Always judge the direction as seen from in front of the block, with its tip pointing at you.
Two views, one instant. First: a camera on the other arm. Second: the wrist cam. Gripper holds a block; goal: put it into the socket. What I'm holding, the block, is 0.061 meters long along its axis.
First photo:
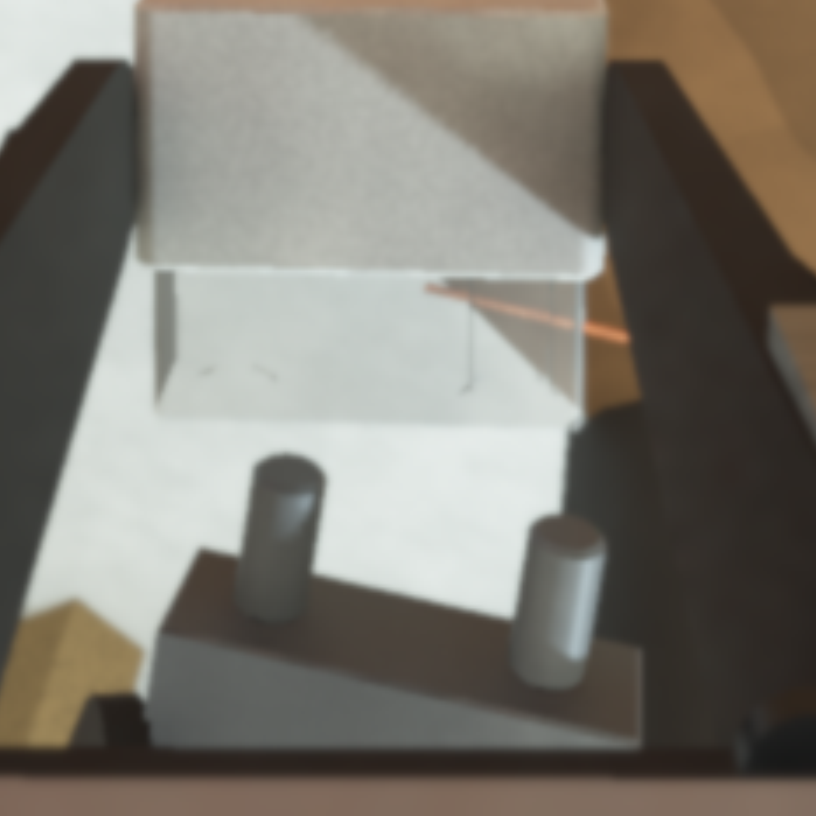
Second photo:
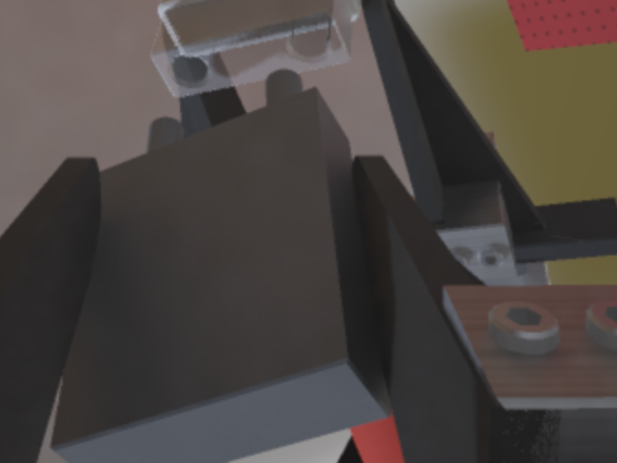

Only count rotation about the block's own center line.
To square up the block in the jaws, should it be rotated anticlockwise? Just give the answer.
yes
